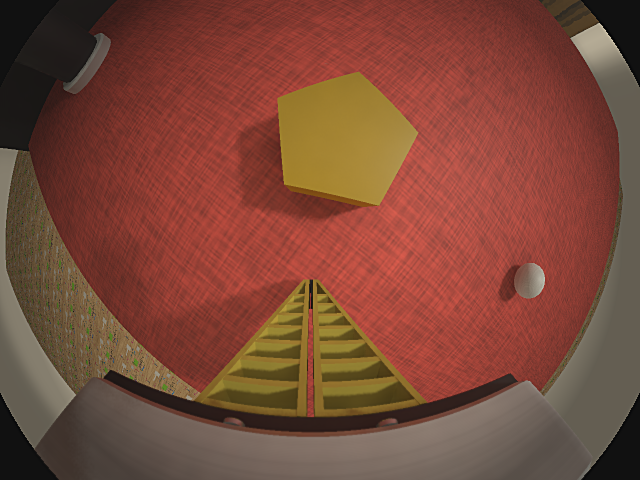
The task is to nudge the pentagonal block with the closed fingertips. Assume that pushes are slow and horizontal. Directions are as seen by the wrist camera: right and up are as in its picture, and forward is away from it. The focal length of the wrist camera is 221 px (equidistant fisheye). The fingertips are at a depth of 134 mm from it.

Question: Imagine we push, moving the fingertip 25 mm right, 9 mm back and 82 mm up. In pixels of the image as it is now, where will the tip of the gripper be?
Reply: (351, 150)

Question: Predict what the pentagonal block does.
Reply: It slides, and turns counterclockwise by about 15° (seen from above).
